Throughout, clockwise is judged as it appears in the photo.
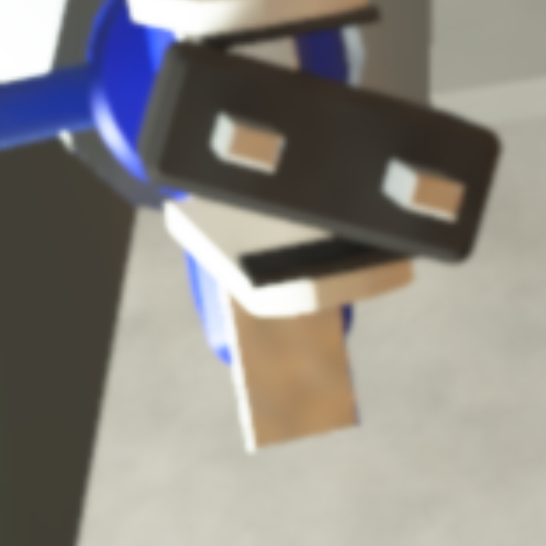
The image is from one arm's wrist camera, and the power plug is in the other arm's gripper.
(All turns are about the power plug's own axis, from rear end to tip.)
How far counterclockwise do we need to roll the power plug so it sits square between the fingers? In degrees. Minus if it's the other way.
26

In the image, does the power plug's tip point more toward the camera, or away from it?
toward

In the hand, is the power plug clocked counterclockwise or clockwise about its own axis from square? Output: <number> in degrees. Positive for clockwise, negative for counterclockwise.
26
